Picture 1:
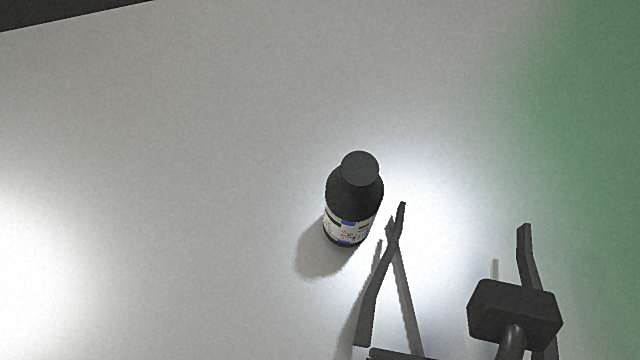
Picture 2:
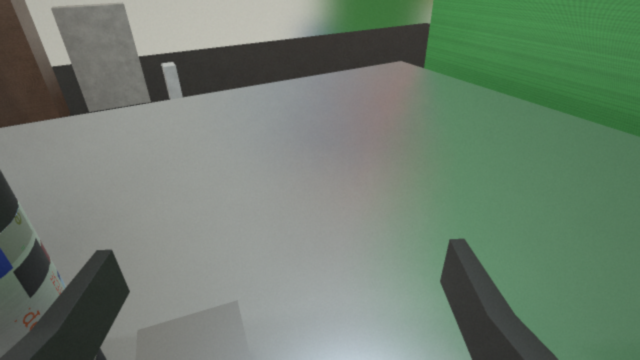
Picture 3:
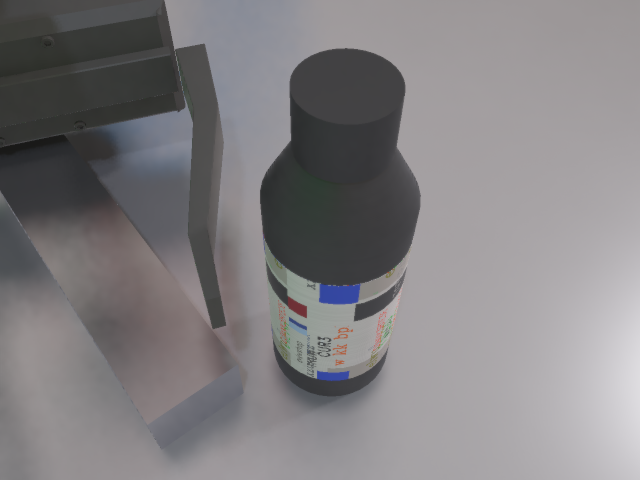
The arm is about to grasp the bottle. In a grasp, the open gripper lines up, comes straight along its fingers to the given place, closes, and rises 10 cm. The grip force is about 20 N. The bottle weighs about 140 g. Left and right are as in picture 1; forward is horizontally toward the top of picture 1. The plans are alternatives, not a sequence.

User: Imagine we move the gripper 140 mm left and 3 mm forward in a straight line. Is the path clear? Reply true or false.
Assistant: false

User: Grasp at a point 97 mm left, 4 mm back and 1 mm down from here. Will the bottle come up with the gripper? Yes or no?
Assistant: No

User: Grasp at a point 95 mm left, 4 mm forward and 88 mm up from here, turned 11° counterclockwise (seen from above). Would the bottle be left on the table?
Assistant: Yes.
